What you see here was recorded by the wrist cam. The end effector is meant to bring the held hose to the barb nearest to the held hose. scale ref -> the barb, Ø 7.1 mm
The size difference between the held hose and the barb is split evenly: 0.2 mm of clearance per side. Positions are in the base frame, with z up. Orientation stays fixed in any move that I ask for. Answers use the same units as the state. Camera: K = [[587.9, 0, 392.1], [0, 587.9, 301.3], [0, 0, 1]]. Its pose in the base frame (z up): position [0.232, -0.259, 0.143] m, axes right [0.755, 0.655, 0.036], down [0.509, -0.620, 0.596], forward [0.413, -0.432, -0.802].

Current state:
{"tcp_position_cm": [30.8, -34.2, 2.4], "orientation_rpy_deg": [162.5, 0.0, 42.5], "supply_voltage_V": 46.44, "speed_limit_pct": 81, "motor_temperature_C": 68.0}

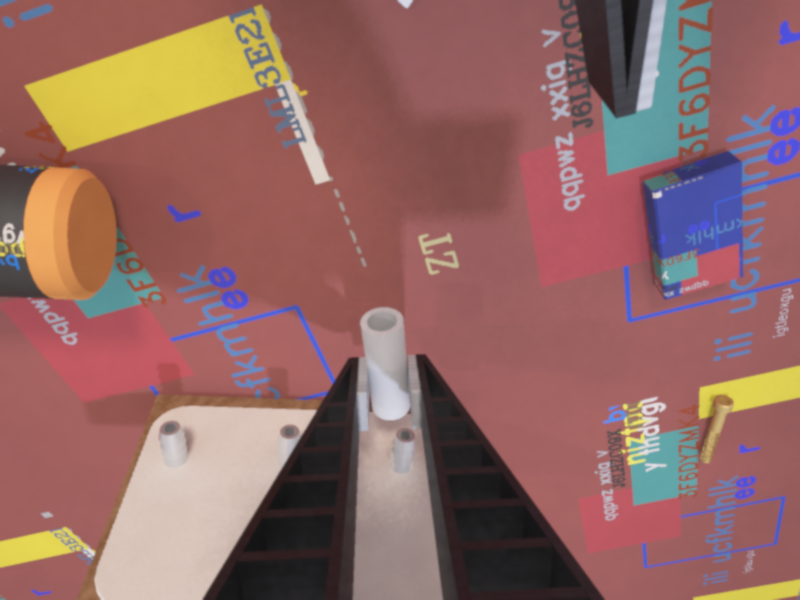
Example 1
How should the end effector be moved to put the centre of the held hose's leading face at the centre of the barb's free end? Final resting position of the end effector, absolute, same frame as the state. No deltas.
[31.9, -34.8, 2.5]
